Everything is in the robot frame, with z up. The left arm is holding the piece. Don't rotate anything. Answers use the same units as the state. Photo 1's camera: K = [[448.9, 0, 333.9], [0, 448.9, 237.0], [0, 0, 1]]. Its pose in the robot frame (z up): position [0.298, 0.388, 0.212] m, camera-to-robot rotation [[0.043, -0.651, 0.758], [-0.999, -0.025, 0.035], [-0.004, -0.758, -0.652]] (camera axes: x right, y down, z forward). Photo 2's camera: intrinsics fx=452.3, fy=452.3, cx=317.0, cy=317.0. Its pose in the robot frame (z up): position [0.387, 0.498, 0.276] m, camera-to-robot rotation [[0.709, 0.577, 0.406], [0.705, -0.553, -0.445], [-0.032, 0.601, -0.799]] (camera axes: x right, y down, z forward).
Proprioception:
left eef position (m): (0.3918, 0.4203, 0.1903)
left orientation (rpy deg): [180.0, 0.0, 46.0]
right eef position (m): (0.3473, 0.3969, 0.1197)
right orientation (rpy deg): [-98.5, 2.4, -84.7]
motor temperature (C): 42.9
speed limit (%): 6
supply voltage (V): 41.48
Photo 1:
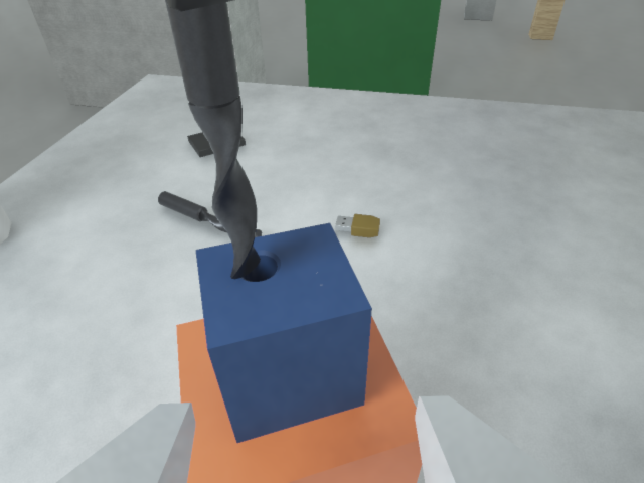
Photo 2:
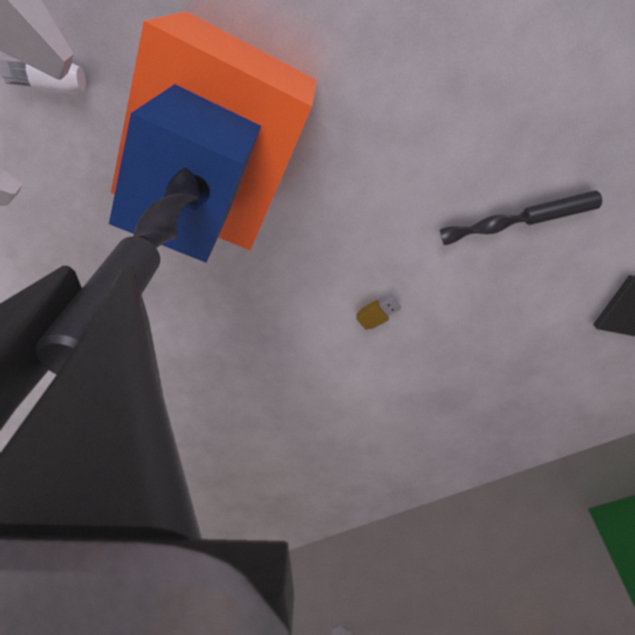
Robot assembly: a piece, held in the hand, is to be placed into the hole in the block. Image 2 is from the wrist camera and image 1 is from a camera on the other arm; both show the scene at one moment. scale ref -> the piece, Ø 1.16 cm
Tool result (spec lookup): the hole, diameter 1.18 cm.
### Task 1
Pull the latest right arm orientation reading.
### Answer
[-98.5, 2.4, -84.7]
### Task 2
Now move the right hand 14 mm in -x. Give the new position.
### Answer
(0.3333, 0.3969, 0.1197)
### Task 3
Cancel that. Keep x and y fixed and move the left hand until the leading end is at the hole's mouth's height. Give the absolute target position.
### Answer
(0.3918, 0.4203, 0.1885)
